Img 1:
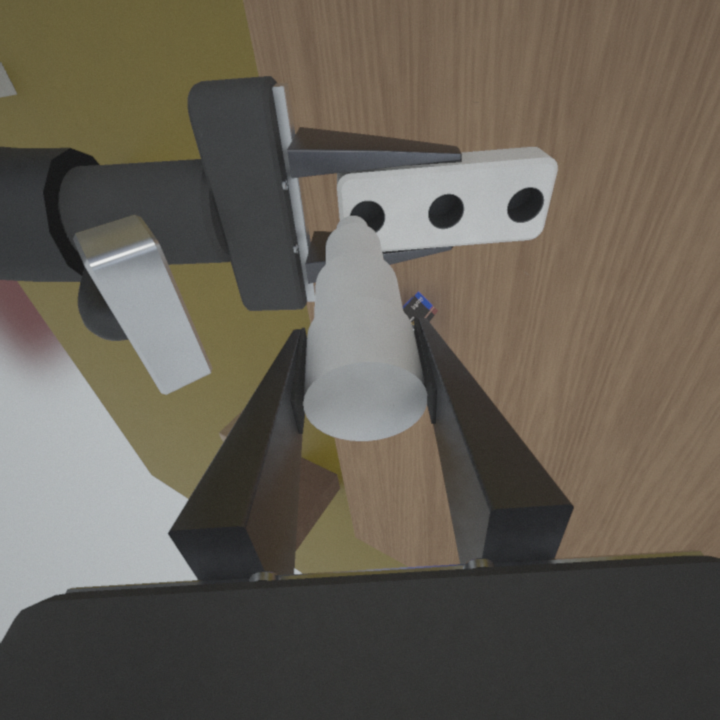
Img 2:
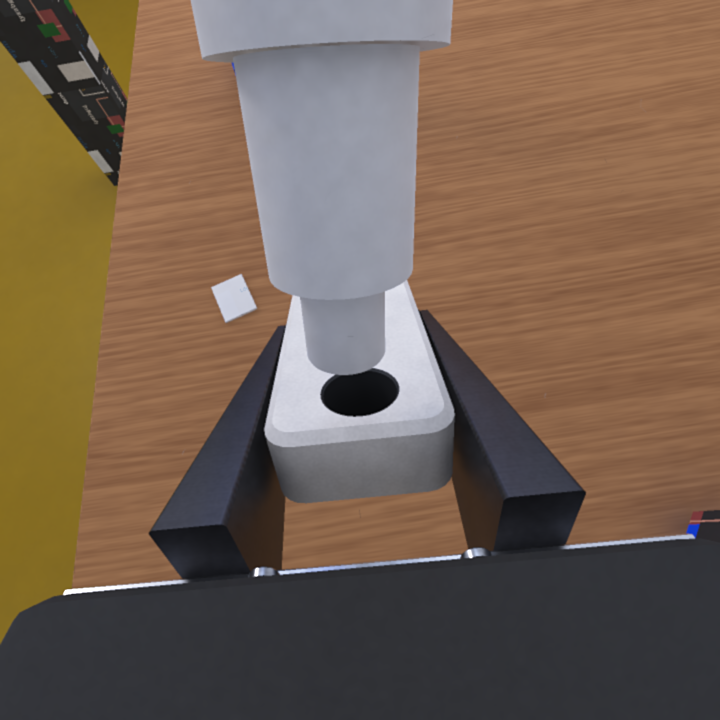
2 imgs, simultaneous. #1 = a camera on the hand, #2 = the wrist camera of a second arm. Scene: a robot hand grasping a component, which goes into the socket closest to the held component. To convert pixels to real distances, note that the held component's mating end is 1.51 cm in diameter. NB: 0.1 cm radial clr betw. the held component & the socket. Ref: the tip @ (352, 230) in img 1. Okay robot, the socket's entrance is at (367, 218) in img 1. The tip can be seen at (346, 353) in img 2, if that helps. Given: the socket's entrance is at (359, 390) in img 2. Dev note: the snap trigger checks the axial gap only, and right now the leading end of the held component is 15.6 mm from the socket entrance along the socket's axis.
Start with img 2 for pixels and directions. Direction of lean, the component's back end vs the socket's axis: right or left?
right

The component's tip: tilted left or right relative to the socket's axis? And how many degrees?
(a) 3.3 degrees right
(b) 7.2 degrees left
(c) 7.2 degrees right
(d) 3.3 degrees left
d

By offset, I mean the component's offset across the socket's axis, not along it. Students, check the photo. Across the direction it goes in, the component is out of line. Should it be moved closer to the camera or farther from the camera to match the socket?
Farther

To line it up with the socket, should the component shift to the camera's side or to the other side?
the other side
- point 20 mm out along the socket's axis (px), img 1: (370, 235)
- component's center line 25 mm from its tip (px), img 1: (354, 258)
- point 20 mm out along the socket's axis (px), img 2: (350, 313)
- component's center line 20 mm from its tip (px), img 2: (339, 253)
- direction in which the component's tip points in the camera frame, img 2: [0.05, 0.84, 0.54]
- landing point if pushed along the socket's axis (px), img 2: (354, 414)
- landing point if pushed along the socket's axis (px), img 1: (351, 216)
